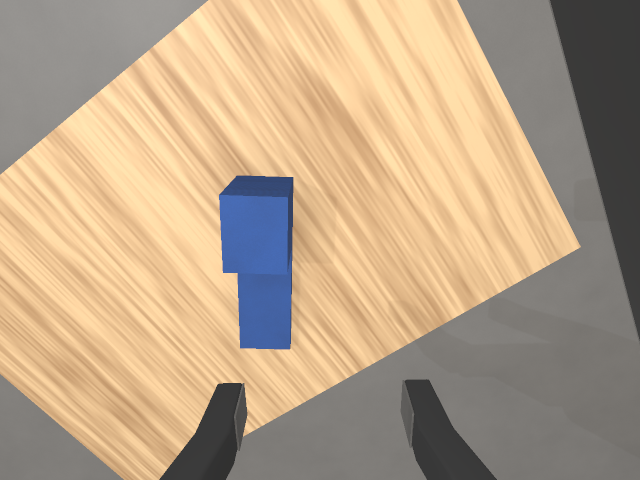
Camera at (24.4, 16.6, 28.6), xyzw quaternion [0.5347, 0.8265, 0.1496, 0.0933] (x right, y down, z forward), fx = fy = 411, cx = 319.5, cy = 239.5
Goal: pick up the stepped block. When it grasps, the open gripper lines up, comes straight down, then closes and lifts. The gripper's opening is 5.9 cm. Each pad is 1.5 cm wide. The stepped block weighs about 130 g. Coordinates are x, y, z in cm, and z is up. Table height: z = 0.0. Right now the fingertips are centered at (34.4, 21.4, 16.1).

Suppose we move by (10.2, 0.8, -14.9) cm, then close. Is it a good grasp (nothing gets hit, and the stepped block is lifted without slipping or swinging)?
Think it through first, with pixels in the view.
Open fingertips: (240, 363) and (314, 362)
Their height above the table: 1.2 cm
Way in: clear.
Between the pads: nothing. They close 9.1 cm to the side of it.
Answer: No
